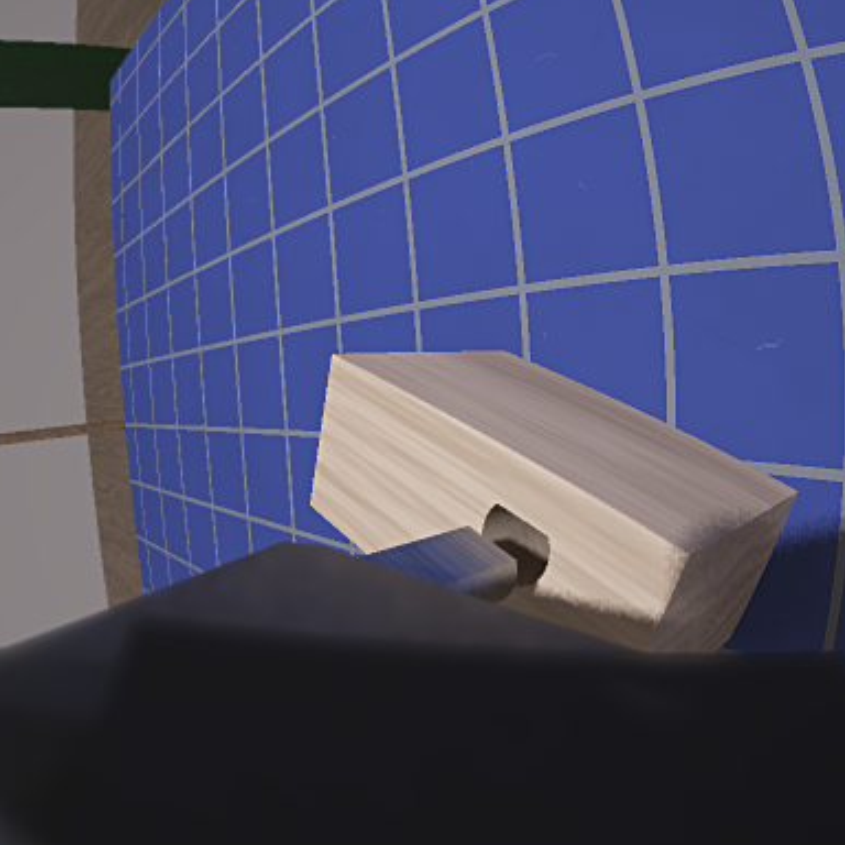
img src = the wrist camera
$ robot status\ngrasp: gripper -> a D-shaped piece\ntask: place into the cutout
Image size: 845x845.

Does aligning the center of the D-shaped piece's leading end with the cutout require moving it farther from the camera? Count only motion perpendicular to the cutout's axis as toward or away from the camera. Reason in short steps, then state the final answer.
Tip at (487, 561), cutout at (514, 543)
Gap along the axis ≈ 7.9 mm
Pushed straight in, it lands at (520, 550)
Its miss has a component of 3.7 px closer to the camera
Scale that way ≈ 4.6 px/mm
Offset = 3.7 / 4.6 = 0.8 mm
Final answer: yes
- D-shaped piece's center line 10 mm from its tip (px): (439, 578)
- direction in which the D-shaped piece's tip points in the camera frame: [0.86, -0.17, 0.48]
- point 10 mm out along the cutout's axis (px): (472, 556)
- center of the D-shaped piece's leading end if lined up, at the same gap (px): (481, 553)
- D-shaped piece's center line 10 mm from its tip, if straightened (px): (440, 576)
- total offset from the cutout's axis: 1.6 mm
